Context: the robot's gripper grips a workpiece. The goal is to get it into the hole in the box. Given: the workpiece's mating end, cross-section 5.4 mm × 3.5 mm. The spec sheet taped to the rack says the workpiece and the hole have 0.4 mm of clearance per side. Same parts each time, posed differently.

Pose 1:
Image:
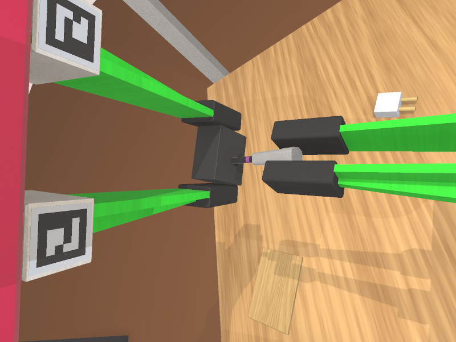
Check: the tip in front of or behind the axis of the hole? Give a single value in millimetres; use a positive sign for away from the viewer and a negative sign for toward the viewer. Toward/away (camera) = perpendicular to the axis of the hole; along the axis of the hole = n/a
-3.0
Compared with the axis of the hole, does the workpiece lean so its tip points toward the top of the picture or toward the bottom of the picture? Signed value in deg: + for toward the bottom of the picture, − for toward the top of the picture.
+3
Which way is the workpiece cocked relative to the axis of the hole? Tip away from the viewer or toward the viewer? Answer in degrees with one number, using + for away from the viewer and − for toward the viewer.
0

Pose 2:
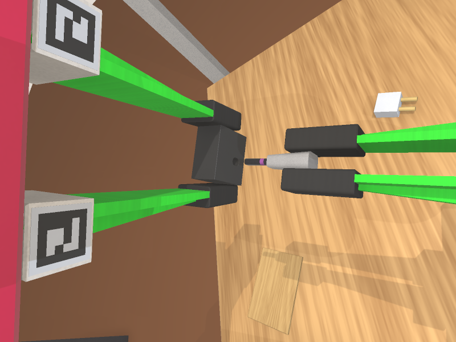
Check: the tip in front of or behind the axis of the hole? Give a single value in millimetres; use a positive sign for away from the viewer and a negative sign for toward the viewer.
0.0
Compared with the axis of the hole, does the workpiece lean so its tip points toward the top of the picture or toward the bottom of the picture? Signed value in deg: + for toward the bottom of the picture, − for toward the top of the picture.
0
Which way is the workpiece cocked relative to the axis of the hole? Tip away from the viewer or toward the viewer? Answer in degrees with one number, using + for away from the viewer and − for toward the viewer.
0

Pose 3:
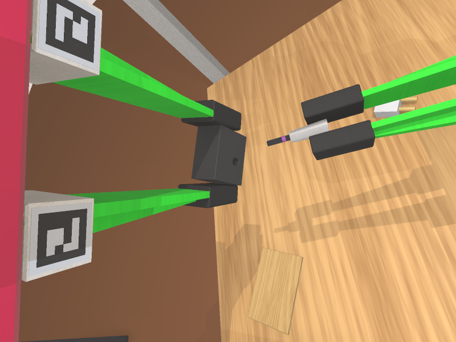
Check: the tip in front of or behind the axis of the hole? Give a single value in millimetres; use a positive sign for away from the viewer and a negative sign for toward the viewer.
+28.1
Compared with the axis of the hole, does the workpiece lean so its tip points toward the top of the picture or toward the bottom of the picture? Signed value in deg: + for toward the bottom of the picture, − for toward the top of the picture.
+14
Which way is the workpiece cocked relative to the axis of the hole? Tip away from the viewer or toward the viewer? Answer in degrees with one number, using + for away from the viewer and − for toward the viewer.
-15

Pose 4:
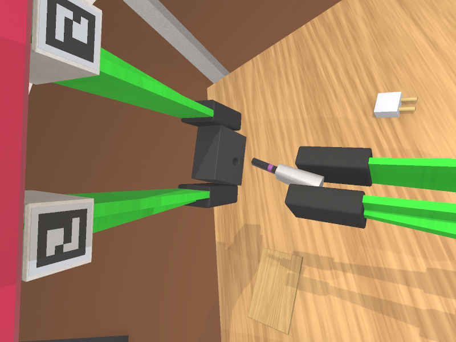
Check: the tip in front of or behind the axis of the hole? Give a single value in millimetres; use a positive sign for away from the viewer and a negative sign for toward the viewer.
-1.1
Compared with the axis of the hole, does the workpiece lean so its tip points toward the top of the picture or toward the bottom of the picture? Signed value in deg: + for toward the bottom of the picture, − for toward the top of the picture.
-20
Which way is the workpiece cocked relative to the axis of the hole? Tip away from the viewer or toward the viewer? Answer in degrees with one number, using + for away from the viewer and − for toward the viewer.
-9

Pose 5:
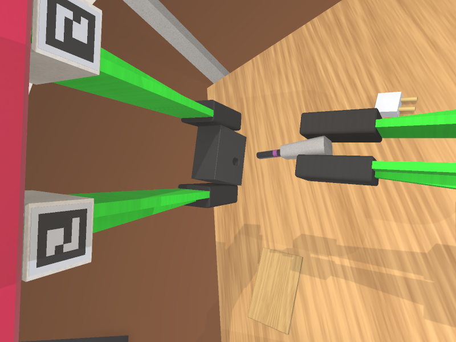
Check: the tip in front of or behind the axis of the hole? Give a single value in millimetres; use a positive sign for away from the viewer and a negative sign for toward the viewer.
+2.3
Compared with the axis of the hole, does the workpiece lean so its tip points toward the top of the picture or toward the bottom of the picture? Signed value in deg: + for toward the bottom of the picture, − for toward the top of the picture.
+6
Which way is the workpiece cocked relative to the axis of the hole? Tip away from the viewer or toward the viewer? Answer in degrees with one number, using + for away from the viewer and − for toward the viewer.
-1

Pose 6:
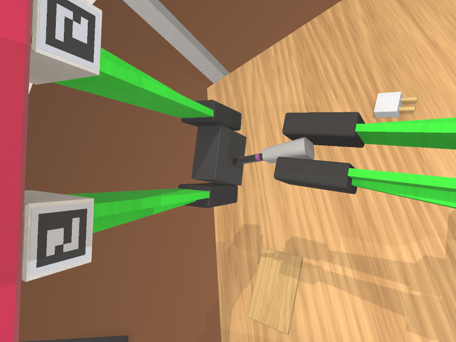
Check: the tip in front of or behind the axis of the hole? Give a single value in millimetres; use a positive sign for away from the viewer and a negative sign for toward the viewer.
-4.3
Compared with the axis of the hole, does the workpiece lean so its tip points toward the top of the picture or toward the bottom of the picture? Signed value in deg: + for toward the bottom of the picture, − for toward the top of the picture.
+9
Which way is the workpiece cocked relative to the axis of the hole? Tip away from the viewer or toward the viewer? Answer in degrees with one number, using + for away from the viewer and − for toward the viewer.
-2

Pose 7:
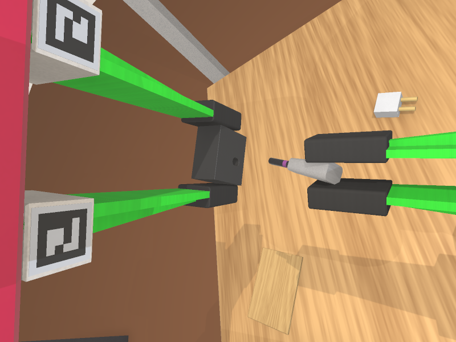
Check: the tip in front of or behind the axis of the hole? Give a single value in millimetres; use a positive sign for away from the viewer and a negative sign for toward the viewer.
+6.2
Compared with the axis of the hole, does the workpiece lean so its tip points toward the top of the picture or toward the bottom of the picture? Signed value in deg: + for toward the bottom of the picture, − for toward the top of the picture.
-9
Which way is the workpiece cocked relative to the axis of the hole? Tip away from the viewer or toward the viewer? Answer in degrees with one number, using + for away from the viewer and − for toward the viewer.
+14

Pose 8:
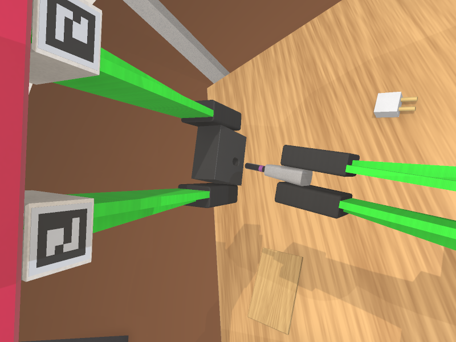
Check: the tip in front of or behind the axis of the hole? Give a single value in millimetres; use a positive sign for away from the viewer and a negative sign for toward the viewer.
+9.3
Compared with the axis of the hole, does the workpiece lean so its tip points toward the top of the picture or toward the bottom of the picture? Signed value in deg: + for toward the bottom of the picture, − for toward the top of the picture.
-9
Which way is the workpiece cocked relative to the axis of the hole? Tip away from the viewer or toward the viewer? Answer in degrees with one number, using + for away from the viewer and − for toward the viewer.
+3
